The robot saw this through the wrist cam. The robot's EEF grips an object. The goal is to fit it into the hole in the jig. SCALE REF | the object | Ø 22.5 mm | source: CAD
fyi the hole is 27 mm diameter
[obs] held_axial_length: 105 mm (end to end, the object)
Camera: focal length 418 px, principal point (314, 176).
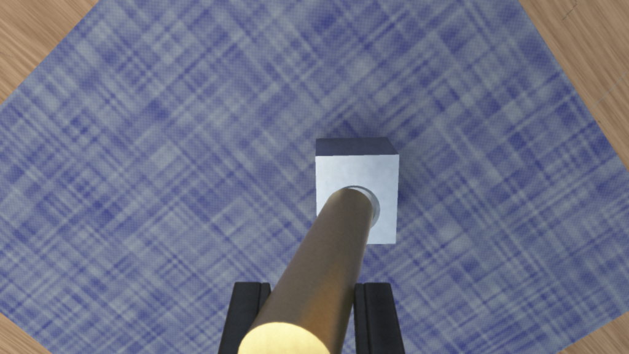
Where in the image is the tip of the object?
(348, 211)
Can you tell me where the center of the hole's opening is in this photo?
(353, 210)
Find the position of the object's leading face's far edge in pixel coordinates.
(352, 234)
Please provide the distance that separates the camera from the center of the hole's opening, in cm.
24.4 cm
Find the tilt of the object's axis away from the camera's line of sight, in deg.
21
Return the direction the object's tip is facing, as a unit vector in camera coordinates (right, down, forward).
[0.21, -0.25, 0.94]
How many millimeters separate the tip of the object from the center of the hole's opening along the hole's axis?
46.6 mm
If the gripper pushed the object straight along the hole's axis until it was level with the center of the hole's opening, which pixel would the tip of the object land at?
(343, 179)
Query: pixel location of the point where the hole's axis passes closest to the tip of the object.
(361, 248)
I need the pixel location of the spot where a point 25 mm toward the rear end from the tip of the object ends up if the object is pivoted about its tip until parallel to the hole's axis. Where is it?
(352, 236)
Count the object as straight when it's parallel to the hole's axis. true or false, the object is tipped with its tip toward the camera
false
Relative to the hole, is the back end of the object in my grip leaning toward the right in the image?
No
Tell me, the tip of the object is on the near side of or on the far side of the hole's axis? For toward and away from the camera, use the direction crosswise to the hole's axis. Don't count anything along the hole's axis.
Near side
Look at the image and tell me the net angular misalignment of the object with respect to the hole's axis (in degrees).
12
